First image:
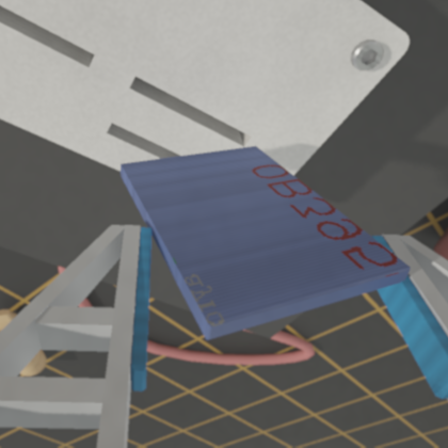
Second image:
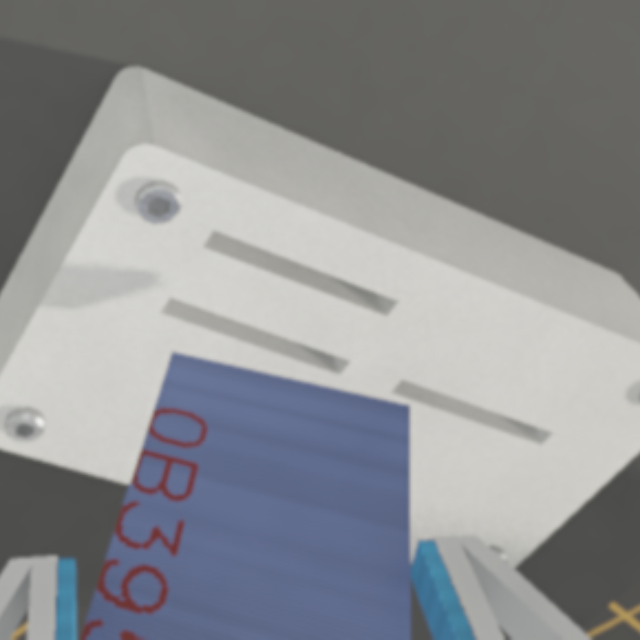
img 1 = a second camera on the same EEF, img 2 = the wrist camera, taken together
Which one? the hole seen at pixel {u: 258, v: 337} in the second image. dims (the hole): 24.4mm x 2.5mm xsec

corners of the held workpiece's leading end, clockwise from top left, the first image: [120, 163], [255, 145], [253, 156], [120, 175]
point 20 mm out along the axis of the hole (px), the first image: [201, 176]
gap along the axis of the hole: 10.1 mm
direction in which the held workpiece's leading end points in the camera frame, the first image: [-0.34, -0.51, 0.79]
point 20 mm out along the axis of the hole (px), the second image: [300, 491]
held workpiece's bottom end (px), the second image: [286, 382]
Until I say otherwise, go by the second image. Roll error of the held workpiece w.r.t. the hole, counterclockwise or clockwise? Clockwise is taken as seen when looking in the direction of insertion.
counterclockwise
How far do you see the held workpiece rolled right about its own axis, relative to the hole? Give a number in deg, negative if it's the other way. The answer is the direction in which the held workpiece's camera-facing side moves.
-26
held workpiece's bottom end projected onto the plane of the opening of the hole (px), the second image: [265, 314]
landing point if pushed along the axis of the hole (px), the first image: [188, 130]
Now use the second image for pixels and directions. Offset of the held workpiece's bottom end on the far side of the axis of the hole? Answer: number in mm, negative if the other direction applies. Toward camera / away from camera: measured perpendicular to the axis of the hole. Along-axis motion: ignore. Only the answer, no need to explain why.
-3.1
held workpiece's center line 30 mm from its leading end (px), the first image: [305, 287]
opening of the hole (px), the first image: [193, 113]
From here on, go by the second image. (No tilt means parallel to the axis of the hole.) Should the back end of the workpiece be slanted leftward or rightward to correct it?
It should be slanted rightward.
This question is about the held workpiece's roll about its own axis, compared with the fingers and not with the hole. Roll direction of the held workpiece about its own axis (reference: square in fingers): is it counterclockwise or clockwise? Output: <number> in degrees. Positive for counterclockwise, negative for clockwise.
1
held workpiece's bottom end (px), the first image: [191, 159]
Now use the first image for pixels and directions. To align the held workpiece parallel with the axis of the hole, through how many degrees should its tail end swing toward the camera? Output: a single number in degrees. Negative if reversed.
-1
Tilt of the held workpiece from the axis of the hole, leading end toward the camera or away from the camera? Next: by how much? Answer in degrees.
away, 1°
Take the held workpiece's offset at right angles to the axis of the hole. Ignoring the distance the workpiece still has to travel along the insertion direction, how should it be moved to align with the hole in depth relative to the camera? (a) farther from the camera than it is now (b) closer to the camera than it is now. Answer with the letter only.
b
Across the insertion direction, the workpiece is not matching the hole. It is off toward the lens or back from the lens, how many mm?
Back from the lens, 3.3 mm.
